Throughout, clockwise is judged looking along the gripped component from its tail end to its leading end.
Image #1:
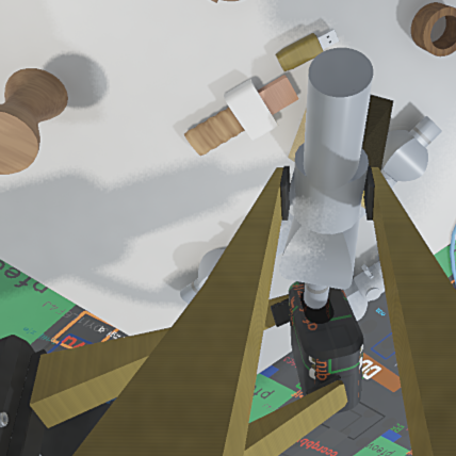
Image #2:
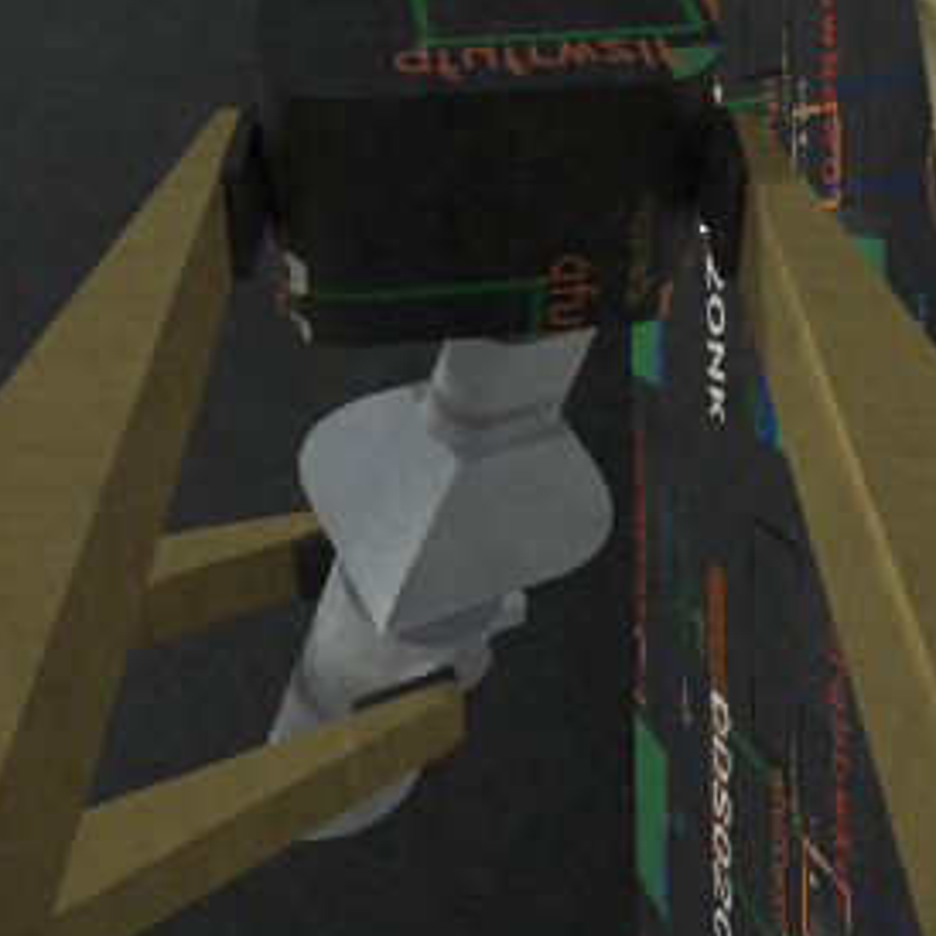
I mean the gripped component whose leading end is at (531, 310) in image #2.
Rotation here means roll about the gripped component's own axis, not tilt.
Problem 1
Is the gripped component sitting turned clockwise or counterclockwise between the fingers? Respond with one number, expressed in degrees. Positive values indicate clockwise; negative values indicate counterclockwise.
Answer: +9
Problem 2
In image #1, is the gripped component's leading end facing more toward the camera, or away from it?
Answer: away
